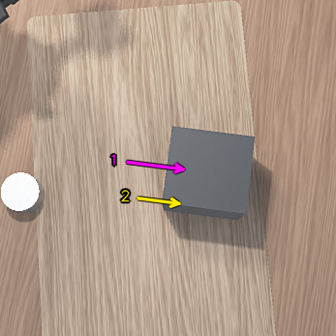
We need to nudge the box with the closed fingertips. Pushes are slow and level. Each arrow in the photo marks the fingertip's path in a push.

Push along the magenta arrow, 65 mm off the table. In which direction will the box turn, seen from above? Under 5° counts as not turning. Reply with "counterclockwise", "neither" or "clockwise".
neither
